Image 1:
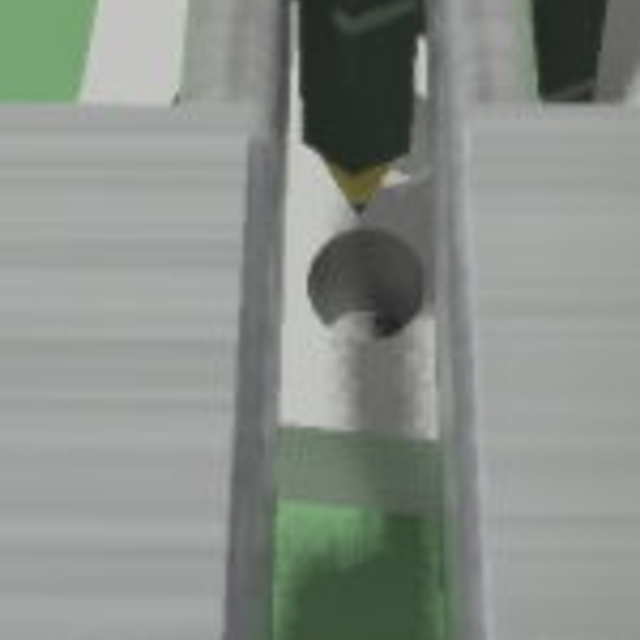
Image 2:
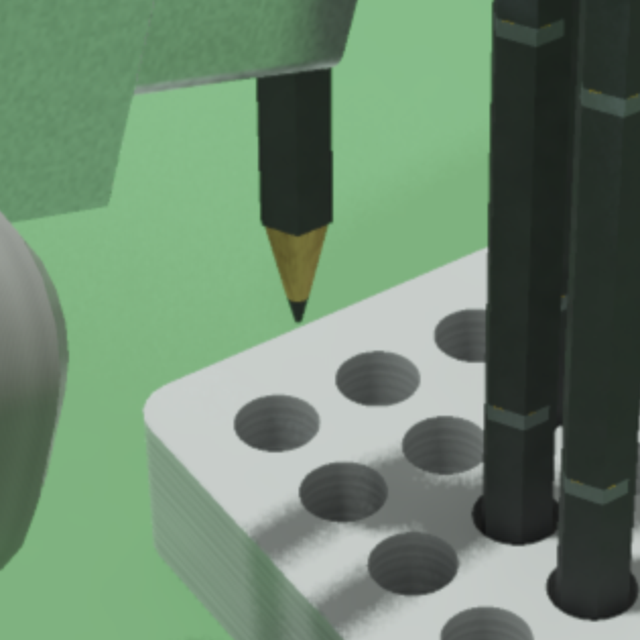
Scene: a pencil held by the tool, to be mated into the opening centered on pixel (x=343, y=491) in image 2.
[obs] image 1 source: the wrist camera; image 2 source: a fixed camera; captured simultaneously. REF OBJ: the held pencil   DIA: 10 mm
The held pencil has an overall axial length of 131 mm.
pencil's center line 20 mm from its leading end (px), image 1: x=358, y=103
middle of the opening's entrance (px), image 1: x=366, y=283
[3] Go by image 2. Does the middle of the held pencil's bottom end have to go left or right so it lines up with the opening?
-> right
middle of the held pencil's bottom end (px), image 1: x=358, y=208
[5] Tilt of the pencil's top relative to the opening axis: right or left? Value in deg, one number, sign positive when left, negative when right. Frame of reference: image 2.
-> 0
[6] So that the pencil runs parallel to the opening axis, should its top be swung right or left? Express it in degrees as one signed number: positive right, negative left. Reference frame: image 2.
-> 0
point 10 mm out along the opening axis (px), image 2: x=342, y=434
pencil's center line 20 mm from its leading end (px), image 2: x=295, y=192
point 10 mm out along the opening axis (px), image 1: x=365, y=242
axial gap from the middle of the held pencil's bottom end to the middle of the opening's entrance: 32.3 mm
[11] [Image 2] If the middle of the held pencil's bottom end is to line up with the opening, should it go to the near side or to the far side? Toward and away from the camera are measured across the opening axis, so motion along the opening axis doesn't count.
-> far side
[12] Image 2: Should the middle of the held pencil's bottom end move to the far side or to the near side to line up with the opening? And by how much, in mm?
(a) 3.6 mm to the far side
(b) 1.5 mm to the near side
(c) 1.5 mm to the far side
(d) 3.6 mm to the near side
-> a
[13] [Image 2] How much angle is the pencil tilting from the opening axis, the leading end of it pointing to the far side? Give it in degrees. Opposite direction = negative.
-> +1
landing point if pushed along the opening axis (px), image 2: x=304, y=511
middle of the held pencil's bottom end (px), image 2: x=298, y=320
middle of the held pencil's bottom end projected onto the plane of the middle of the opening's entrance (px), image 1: x=363, y=346
